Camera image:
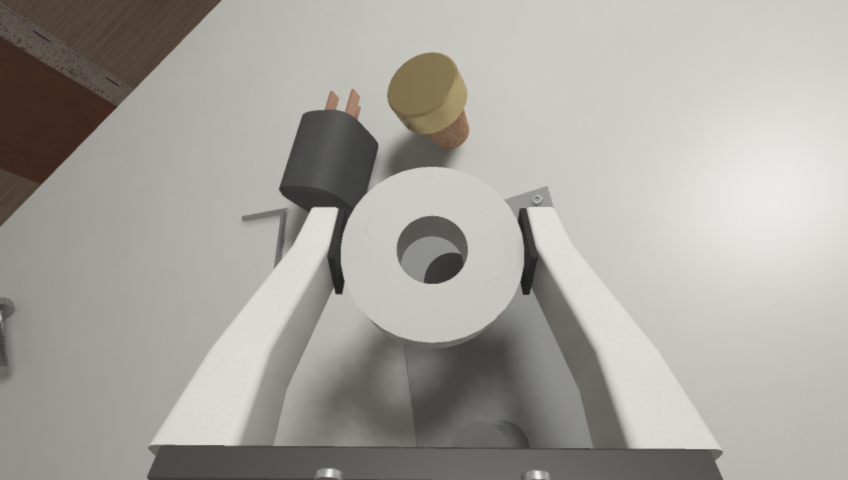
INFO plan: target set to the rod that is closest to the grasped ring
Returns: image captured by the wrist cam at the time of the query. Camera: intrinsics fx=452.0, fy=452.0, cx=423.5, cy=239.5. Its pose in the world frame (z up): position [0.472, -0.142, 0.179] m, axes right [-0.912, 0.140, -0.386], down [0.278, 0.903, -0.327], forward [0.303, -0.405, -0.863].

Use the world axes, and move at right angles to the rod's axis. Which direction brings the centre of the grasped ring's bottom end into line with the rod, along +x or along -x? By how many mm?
+x, 0.7 mm

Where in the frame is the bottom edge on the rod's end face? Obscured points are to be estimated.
[449, 305]

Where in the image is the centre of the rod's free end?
[449, 278]

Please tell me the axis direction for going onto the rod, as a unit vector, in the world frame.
[0.00, 0.00, -1.00]

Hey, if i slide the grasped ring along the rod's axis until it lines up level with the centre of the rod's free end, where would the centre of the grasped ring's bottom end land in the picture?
[451, 280]

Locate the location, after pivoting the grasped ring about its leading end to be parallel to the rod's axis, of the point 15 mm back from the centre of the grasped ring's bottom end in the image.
[412, 251]

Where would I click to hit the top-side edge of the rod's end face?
[448, 252]

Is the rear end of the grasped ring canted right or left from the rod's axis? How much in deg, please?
right, 21.7°

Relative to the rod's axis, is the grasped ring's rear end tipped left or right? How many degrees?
right, 21.7°

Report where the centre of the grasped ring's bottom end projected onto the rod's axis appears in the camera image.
[429, 263]

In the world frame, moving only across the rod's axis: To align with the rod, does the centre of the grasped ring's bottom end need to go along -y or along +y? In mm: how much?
-y, 1.1 mm

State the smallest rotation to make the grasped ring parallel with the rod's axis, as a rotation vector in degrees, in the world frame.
[6, 21, 0]

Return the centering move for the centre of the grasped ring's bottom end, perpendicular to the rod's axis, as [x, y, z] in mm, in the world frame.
[0.7, -1.1, 0.0]

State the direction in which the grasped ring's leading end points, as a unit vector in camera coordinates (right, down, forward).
[0.02, 0.32, 0.95]

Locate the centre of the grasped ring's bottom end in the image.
[432, 266]
